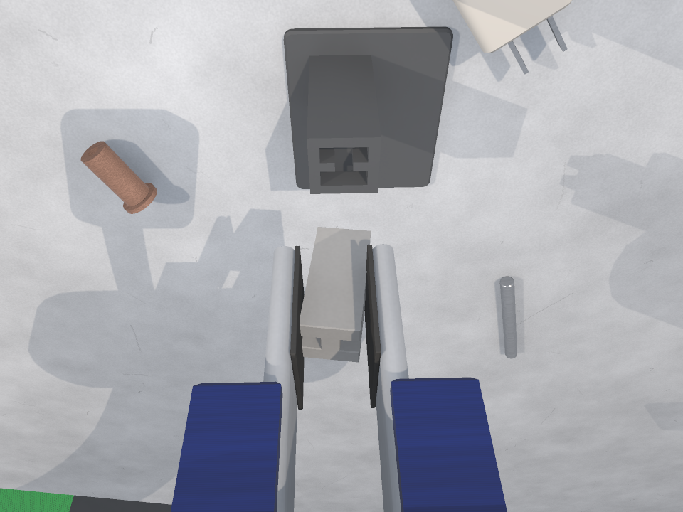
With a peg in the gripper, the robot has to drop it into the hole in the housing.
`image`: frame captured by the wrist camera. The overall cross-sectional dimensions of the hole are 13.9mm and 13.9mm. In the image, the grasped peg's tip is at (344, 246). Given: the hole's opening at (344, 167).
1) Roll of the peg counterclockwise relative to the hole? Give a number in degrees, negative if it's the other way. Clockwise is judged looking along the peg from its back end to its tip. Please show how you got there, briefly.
Across its tip, its midline runs from (318, 244) to (369, 248)
Matched to the hole, that would run from (318, 244) to (369, 248)
So it's rolled about 0°
Answer: 0
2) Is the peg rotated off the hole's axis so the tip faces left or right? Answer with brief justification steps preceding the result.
Tip at (344, 246)
20 mm back along its center line: (334, 311)
If it were straight, that would be at (346, 311)
The difference has a component of 11.9 px left
At about 4.43 px/mm, that's 11.9 / 4.43 = 2.7 mm
Its back end leans asin(2.7 / 20) = 8° that way, so its tip points right
Answer: right
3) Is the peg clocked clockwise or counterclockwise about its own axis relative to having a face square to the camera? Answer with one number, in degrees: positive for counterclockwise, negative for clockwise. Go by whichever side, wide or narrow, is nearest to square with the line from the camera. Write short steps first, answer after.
Across its tip, its midline runs from (318, 244) to (369, 248)
Square to the camera, that would run from (318, 242) to (369, 249)
So it's rolled about 5° counterclockwise
Answer: +5
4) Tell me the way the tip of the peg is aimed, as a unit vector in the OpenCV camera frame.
[0.11, -0.75, 0.66]
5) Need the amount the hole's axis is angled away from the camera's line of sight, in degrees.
39°
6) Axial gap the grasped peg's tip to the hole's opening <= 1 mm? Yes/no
no
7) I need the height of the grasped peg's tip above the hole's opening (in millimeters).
30.8 mm
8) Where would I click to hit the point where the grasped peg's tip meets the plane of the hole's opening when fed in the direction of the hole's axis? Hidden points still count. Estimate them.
(341, 167)
